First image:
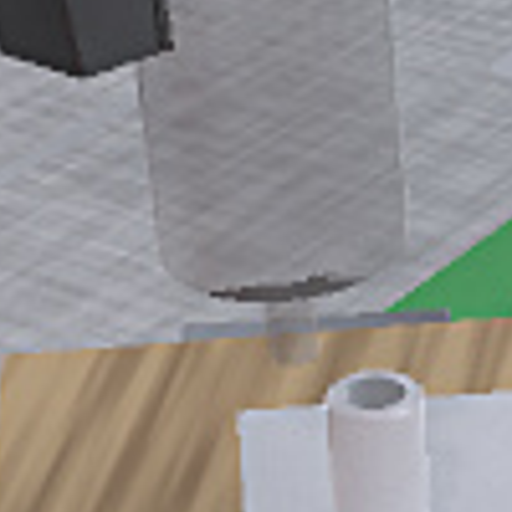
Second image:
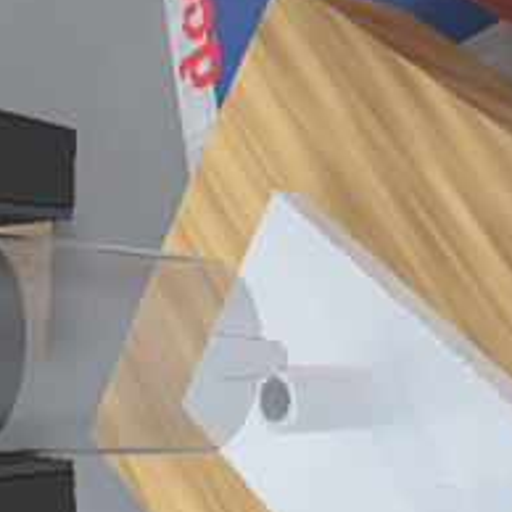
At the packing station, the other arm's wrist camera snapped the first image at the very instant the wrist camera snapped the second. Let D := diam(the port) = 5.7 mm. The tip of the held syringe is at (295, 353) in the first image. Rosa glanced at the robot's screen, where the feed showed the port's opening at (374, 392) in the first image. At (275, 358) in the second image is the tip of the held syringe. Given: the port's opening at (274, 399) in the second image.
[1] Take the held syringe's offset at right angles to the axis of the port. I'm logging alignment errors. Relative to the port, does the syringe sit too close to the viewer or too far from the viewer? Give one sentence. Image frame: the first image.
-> It sits too far from the viewer.
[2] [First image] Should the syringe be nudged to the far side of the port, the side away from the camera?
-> No
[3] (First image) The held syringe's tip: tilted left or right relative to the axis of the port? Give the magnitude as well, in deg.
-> Right, 2°
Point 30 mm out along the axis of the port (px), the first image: (357, 87)
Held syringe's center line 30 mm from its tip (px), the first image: (263, 47)
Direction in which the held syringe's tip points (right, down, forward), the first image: [0.11, 0.87, 0.49]
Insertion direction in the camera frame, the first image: [0.08, 0.88, 0.48]
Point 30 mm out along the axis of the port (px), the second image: (66, 405)
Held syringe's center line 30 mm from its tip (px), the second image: (58, 348)
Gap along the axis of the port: 4.0 mm
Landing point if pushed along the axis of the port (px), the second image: (300, 358)
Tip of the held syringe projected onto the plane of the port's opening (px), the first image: (297, 392)
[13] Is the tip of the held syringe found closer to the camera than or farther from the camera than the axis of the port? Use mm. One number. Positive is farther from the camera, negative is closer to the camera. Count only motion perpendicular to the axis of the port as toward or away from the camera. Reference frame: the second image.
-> -4.8
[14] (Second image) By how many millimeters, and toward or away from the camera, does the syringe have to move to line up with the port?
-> 4.8 mm away from the camera.
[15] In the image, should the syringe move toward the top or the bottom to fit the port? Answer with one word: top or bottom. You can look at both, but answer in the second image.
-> bottom
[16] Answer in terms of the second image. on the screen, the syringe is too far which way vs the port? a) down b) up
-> b
